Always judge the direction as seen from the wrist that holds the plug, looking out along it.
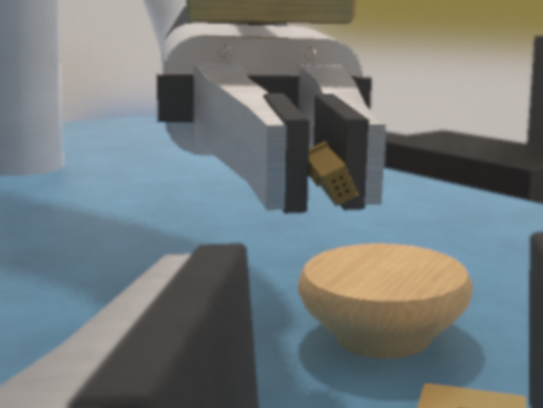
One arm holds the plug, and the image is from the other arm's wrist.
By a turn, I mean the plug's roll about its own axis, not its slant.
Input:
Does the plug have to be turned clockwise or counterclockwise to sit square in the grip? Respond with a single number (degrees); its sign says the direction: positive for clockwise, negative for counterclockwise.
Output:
-25
